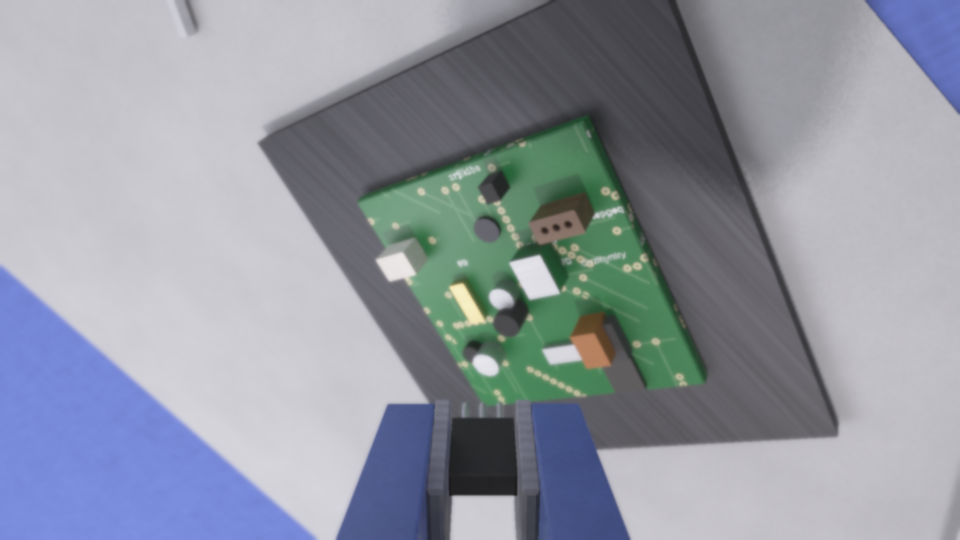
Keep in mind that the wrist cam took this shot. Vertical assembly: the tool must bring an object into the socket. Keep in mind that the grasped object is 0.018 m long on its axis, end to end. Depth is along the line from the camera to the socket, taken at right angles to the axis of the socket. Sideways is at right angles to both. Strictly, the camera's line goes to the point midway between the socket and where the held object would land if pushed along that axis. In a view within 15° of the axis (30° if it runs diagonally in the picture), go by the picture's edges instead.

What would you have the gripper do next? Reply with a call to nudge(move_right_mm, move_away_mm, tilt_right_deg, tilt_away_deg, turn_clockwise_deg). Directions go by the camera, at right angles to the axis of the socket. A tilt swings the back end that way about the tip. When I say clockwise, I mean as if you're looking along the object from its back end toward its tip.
nudge(-4.4, -4.2, -15, 23, -27)
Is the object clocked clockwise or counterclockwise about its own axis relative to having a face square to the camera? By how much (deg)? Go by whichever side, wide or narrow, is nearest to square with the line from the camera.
0°
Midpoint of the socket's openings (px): [556, 227]
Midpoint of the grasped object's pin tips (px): [483, 404]
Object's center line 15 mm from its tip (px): [483, 469]
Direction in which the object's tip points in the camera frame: [0.00, -0.38, 0.92]
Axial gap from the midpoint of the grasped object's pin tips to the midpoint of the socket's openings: 4.08 cm
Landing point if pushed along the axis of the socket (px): [567, 254]
